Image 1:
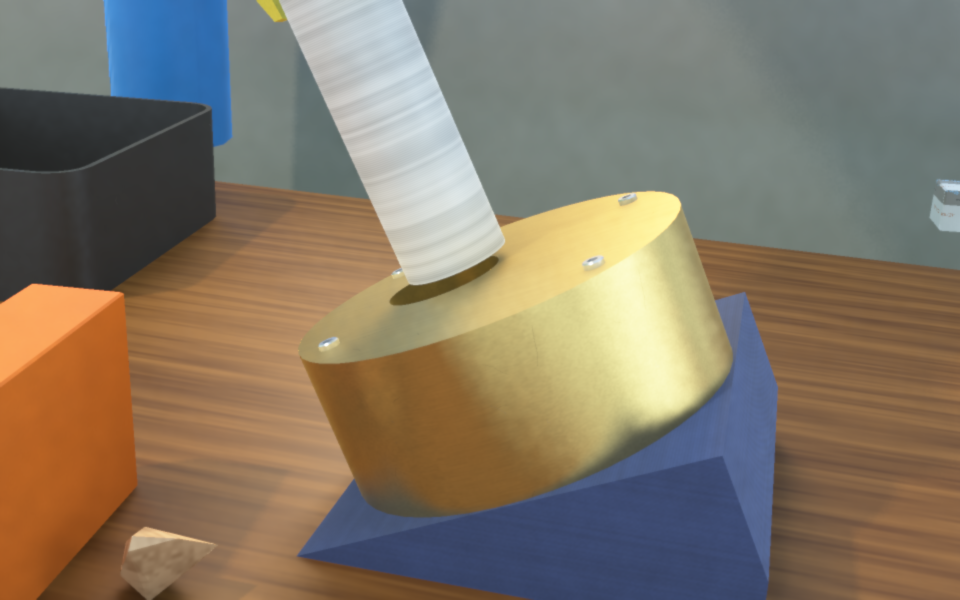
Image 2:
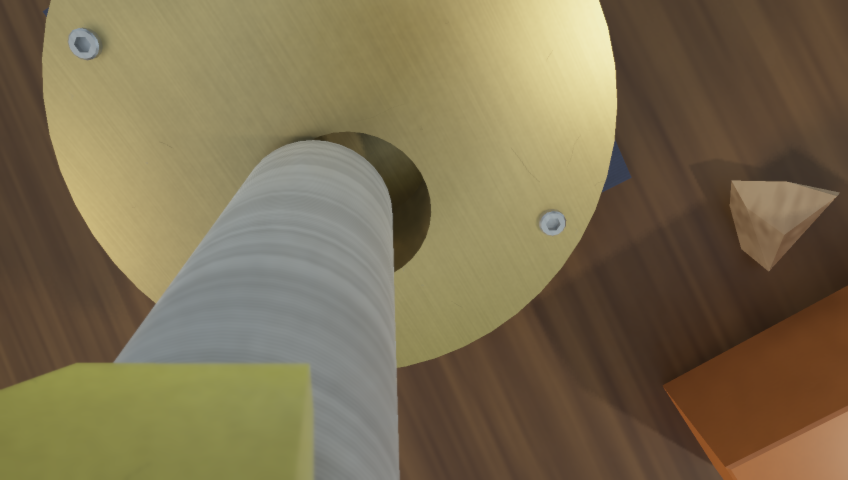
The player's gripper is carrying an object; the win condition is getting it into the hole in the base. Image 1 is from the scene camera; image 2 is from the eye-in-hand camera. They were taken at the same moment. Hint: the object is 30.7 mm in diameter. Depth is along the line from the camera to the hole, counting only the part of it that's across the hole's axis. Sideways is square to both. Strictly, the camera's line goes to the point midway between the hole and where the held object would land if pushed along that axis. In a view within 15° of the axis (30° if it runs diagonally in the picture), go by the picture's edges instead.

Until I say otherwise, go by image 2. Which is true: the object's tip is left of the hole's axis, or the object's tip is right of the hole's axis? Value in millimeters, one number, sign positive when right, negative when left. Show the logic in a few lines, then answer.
Tip at (317, 213), hole at (350, 211)
Gap along the axis ≈ 3.3 mm
Pushed straight in, it lands at (319, 208)
Its miss has a component of 30.3 px left
Scale that way ≈ 4.8 px/mm
Offset = 30.3 / 4.8 = 6.3 mm
Final answer: -6.3

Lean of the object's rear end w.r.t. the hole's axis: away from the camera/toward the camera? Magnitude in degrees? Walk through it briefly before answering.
If it were straight, the object would be seen about 22° from end-on
It's seen about 21° from end-on
Its rear end leans 22 - 21 = 1° toward the camera, so its tip points away from the camera
Final answer: Toward, 1 degree

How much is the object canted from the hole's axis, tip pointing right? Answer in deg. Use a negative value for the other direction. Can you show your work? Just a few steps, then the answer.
Tip at (317, 213)
50 mm back along its center line: (276, 349)
If it were straight, that would be at (259, 350)
The difference has a component of 16.0 px right
At about 7.9 px/mm, that's 16.0 / 7.9 = 2.0 mm
Its rear end leans asin(2.0 / 50) = 2° that way, so its tip points left
Final answer: -2
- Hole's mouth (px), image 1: (443, 280)
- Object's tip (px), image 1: (456, 260)
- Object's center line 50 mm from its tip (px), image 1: (385, 100)
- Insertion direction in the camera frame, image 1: [0.36, 0.90, 0.23]
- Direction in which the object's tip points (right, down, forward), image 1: [0.39, 0.88, 0.26]
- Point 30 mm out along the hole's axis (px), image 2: (333, 274)
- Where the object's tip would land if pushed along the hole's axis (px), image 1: (460, 270)
